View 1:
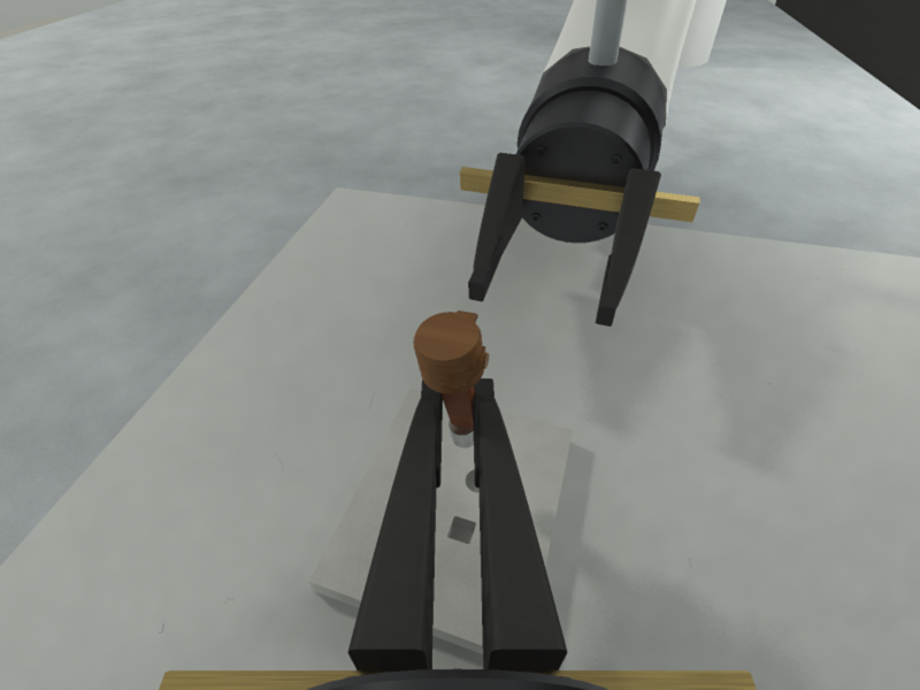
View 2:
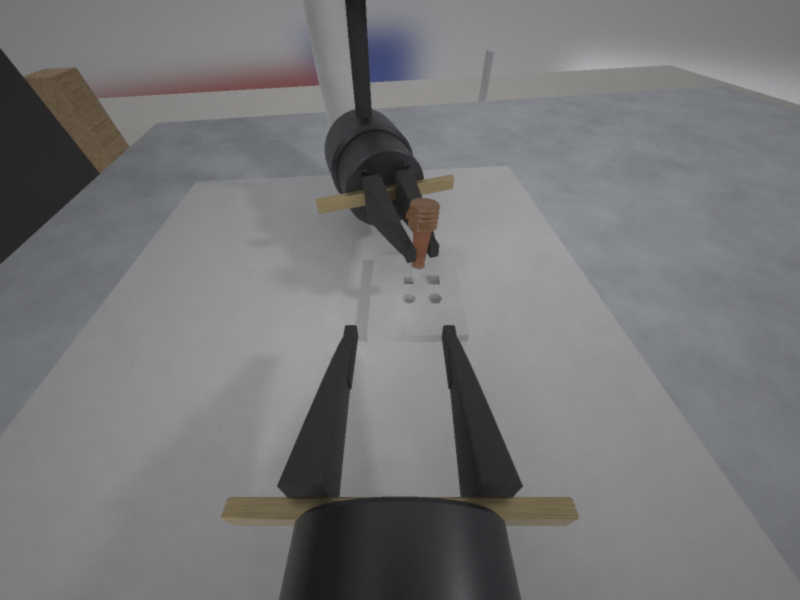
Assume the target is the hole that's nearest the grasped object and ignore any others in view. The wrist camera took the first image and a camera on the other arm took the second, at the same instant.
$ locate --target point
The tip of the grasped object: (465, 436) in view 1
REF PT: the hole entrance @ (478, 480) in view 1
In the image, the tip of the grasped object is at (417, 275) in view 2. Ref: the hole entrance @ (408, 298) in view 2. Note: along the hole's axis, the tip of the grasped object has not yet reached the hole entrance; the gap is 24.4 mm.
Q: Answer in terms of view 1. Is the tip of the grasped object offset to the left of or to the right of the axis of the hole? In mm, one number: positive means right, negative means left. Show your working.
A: Tip at (465, 436), hole at (478, 480)
Gap along the axis ≈ 24.4 mm
Pushed straight in, it lands at (464, 475)
Its miss has a component of 14.1 px left
Scale that way ≈ 2.75 px/mm
Offset = 14.1 / 2.75 = 5.1 mm
So: -5.1

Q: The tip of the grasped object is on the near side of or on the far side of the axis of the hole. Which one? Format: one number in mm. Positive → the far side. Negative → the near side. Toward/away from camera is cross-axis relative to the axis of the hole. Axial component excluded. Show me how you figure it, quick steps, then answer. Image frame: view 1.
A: View 1: tip at (465, 436), hole at (478, 480)
View 2: tip at (417, 275), hole at (408, 298)
Let g be the gap along the axis, d the offset away from view 1's camera, and s the offset to the right in view 1
s ≈ -5.1 mm
In view 1 it looks 13.9 mm out along the axis: 0.51 g + 0.86 d + 0.02 s = 13.9
In view 2 it looks 15.9 mm out along the axis: 0.66 g - 0.72 d - 0.22 s = 15.9
Solving: g = 24.4 mm, d = 1.8 mm
So: 1.8

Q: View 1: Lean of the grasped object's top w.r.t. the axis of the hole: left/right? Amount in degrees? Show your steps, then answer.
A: Tip at (465, 436)
50 mm back along its center line: (447, 338)
If it were straight, that would be at (467, 324)
The difference has a component of 18.9 px left
At about 3.83 px/mm, that's 18.9 / 3.83 = 4.9 mm
Its top leans asin(4.9 / 50) = 6° that way, so its tip points right
So: left, 6°
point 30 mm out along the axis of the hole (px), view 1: (481, 431)
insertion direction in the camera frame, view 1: [0.00, 0.73, 0.69]
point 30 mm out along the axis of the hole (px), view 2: (409, 269)
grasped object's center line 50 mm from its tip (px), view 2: (424, 206)
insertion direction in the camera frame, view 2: [0.02, 0.66, 0.75]
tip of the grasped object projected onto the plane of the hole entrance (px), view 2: (416, 298)

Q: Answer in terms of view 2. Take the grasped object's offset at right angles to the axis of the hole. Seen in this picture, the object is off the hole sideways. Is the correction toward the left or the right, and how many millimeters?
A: Toward the left, 5.4 mm

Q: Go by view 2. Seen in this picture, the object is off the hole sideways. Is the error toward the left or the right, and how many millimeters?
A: Toward the right, 5.4 mm
